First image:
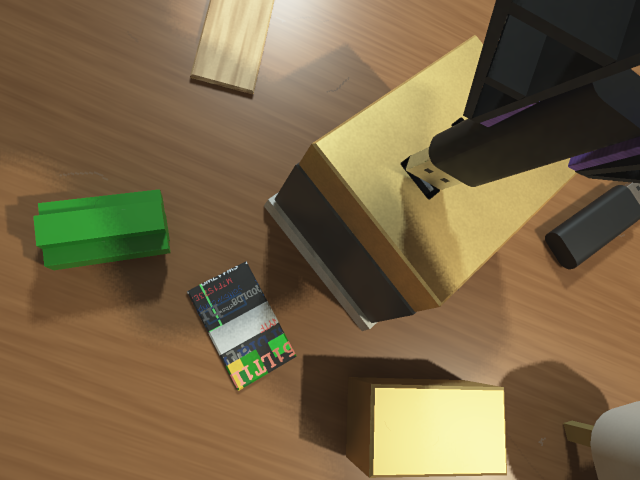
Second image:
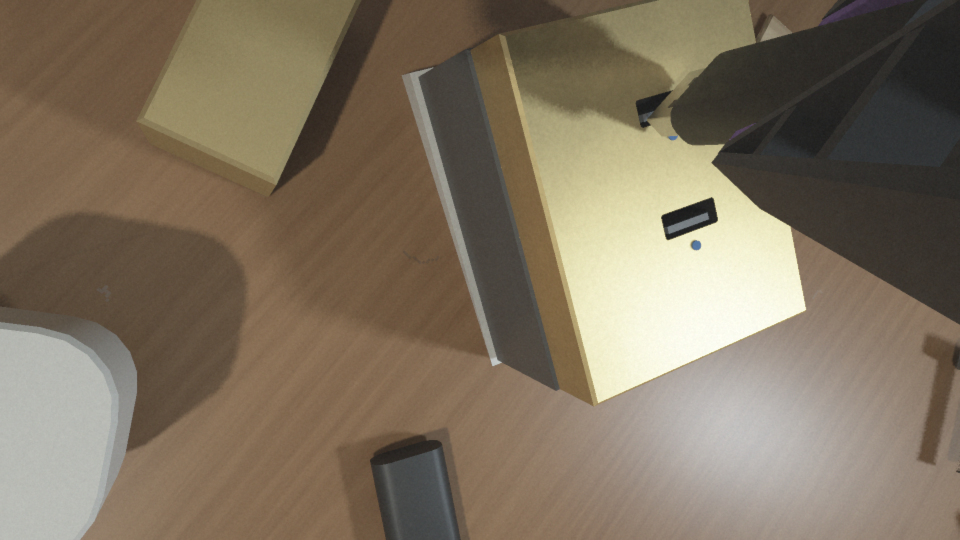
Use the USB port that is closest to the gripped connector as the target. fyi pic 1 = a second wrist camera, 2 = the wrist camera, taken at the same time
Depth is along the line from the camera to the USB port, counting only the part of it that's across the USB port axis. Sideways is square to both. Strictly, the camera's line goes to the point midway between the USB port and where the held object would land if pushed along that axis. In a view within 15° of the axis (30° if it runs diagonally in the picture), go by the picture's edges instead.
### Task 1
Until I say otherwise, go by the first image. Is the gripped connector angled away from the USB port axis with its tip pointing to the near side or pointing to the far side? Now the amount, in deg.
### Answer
1 deg to the near side
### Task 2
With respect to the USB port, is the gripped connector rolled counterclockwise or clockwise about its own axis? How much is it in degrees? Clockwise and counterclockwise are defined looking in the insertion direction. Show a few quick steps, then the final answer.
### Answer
Across its tip, its midline runs from (423, 180) to (428, 165)
Matched to the USB port, that would run from (420, 177) to (431, 168)
So it's rolled about 31° counterclockwise
Answer: 31 deg counterclockwise
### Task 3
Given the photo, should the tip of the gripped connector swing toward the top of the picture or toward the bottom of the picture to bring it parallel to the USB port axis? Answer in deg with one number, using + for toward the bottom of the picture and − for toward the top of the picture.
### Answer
10
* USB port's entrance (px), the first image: (420, 177)
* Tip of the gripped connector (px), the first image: (425, 173)
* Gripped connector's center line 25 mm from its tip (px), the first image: (495, 145)
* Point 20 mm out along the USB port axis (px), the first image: (462, 145)
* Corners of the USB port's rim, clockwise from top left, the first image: (399, 163), (412, 153), (441, 190), (428, 200)
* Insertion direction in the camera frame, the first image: [-0.29, 0.24, 0.93]
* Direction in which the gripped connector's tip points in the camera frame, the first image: [-0.40, 0.11, 0.91]
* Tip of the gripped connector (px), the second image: (675, 104)
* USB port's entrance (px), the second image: (666, 106)
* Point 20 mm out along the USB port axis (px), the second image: (743, 90)
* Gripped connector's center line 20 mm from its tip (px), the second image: (738, 94)
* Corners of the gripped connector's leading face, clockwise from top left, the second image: (689, 70), (705, 88), (661, 137), (645, 119)
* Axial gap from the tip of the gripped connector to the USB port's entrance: 2.9 mm
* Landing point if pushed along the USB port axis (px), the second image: (666, 106)
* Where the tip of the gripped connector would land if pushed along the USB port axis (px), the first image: (420, 177)
